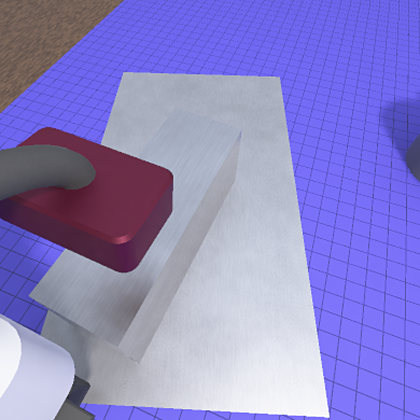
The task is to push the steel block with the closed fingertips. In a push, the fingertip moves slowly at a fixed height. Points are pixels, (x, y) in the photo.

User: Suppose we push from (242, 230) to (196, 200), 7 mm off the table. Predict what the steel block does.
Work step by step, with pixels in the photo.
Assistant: In the photo, it goes mostly left.
The center of mass is at (159, 222). Projected to the push's height, it's at (163, 238).
The push's line passes above the center of mass.
Pushing left, above the center of mass, turns it counterclockwise.
Answer: It slides, and turns counterclockwise by about 25° (seen from above).
